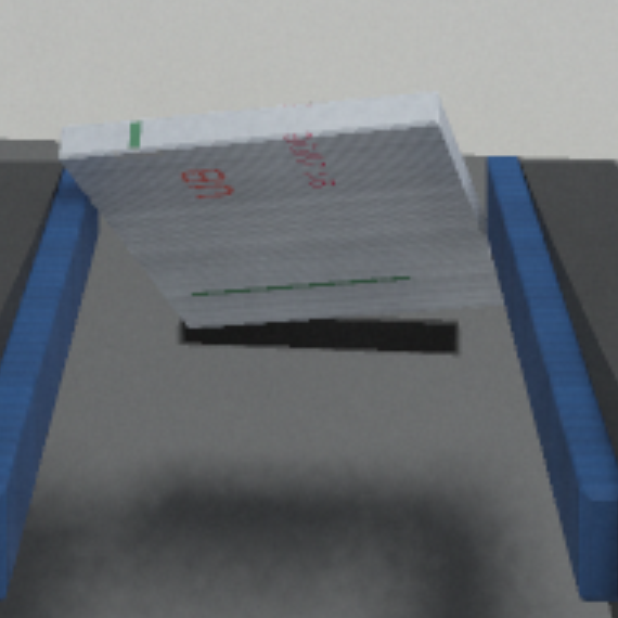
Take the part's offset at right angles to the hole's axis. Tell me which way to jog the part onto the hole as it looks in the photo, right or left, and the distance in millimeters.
Left, 2.2 millimeters
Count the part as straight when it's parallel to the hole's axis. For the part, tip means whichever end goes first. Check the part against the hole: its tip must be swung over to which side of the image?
Left
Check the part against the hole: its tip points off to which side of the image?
Right
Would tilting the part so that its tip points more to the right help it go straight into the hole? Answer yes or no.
no
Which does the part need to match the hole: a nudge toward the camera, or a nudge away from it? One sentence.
It needs a nudge away from the camera.
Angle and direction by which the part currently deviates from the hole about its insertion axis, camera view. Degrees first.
2° counterclockwise
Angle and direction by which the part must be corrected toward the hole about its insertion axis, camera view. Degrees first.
2° clockwise
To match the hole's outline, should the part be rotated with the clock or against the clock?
with
